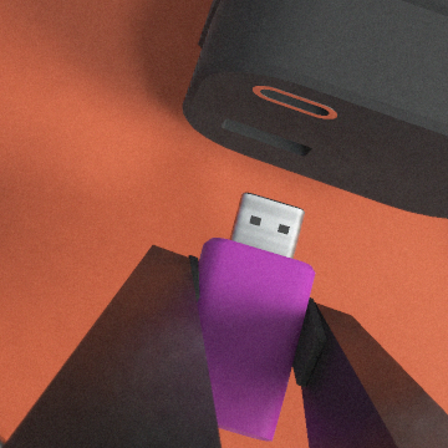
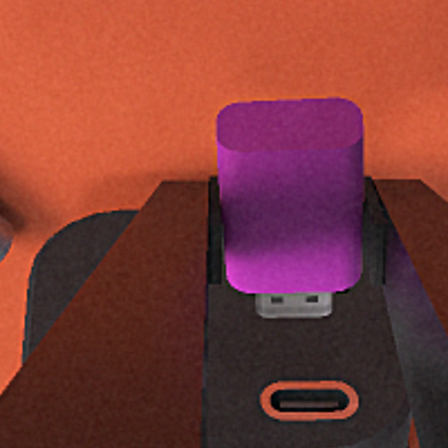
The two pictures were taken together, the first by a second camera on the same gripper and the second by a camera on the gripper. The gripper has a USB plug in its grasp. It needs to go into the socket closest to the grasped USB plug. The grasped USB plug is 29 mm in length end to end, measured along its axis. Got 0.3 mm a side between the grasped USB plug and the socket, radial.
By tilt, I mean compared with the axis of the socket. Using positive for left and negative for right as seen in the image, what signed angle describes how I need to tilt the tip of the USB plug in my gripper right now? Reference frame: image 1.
-3°

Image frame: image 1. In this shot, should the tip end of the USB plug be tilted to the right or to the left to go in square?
It should be tilted to the right.

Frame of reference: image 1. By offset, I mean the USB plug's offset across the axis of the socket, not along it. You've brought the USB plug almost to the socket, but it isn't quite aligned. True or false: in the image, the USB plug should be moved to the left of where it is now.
True

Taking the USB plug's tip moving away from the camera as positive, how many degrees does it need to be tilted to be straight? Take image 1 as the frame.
-2°

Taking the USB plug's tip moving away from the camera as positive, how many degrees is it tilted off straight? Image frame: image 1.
2°

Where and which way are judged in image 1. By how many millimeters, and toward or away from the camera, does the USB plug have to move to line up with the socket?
3.7 mm toward the camera.
